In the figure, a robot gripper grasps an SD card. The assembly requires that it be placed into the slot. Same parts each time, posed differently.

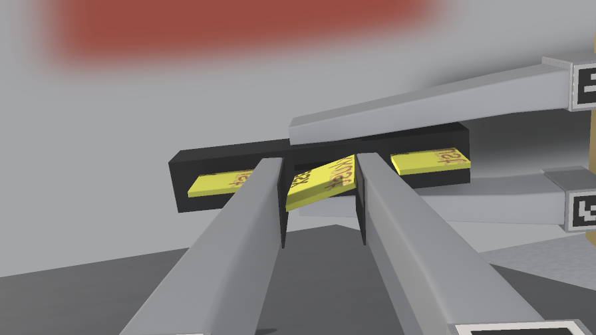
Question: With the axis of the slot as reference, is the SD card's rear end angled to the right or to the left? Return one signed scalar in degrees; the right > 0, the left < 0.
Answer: -5.5
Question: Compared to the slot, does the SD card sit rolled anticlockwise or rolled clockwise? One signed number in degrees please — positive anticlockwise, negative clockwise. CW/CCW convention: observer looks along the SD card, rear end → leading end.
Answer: +15.8
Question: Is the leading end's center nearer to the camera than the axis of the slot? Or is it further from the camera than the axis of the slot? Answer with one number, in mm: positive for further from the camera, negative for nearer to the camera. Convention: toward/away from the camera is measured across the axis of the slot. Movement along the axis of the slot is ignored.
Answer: 0.0
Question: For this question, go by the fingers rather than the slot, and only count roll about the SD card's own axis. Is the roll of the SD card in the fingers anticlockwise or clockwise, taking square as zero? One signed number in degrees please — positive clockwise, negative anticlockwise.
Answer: -19.2

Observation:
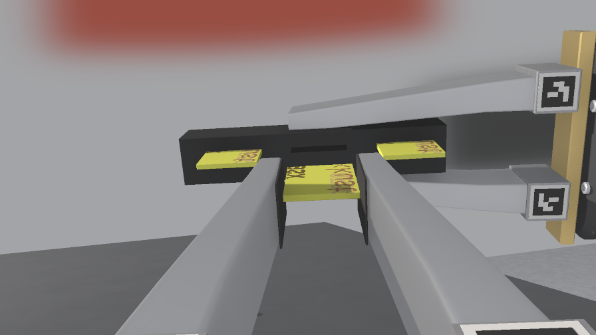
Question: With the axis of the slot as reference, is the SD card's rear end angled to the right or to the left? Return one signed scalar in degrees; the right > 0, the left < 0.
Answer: 0.0
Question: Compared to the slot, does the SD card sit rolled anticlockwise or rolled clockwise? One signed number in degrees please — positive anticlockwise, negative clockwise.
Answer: 0.0
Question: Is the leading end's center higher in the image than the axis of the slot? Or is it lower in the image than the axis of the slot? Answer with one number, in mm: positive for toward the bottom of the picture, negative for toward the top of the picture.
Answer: 0.0
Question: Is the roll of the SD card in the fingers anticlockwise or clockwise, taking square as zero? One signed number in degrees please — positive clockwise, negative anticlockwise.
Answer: 0.0
